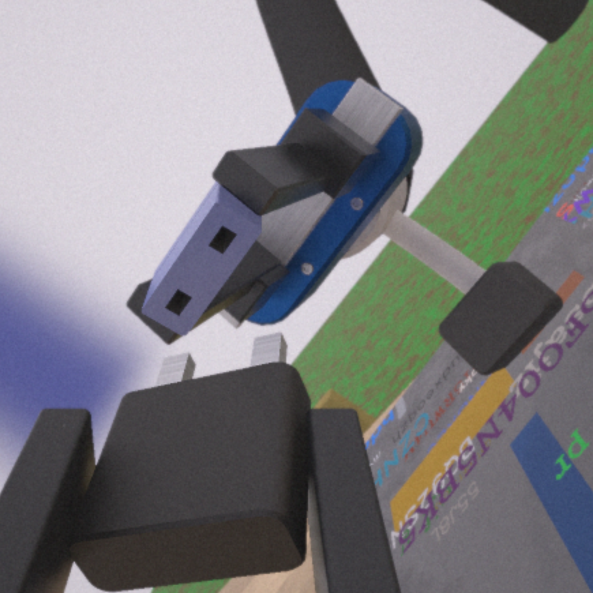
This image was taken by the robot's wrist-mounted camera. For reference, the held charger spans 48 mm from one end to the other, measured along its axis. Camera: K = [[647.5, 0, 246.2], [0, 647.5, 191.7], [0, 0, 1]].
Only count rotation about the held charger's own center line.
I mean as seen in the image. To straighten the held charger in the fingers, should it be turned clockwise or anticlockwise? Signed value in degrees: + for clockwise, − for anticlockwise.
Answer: 20
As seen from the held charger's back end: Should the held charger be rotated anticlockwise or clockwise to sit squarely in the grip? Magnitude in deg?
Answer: clockwise, 20°
